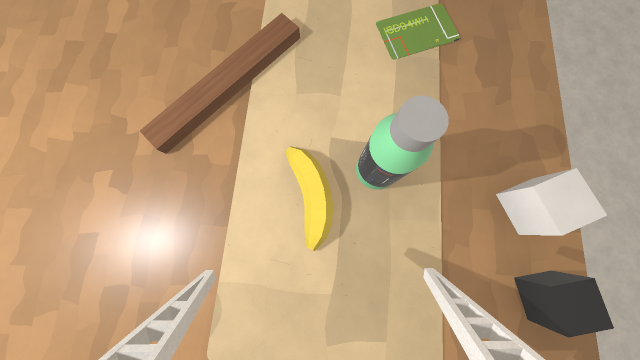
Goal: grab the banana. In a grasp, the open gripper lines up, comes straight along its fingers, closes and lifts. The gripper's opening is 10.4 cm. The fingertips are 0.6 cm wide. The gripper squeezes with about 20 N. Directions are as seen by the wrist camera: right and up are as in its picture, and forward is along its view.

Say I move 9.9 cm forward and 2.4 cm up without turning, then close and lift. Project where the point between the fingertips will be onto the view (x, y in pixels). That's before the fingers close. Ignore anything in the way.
[319, 204]

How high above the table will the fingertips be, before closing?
2.2 cm

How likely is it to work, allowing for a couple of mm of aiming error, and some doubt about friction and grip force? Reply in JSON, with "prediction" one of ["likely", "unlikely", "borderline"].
{"prediction": "borderline"}

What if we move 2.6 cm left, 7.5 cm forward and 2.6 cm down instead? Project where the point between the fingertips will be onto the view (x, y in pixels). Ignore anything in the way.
[287, 269]

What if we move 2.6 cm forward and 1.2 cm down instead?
[319, 276]

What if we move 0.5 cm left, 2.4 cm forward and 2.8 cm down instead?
[311, 305]

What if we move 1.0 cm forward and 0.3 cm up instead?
[319, 260]

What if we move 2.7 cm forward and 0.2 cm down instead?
[319, 259]

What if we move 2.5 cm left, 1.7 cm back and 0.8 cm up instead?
[260, 269]

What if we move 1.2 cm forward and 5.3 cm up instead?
[319, 167]
